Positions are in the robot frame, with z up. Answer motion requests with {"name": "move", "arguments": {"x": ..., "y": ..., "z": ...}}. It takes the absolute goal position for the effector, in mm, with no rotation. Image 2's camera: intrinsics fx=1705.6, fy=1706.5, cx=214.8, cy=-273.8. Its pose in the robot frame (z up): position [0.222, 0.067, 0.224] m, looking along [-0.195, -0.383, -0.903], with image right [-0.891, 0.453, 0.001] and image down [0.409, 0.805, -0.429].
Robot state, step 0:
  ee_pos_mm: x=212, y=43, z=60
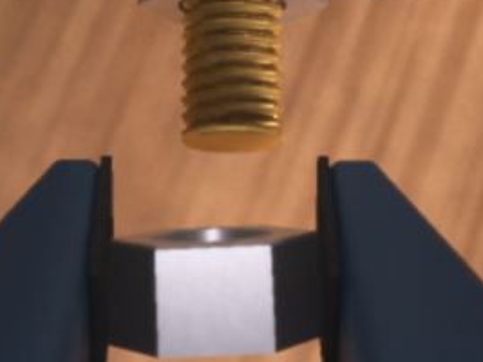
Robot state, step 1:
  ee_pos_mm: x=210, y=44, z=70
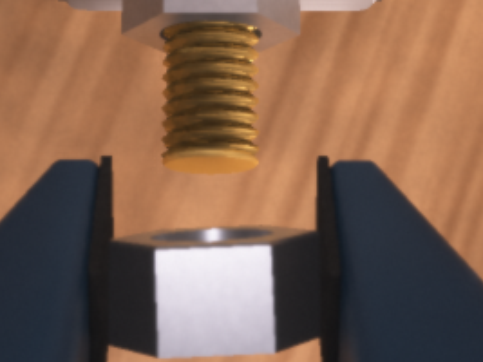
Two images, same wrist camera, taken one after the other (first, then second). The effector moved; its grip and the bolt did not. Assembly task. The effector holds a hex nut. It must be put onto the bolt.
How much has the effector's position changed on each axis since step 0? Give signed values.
x=-2, y=1, z=10
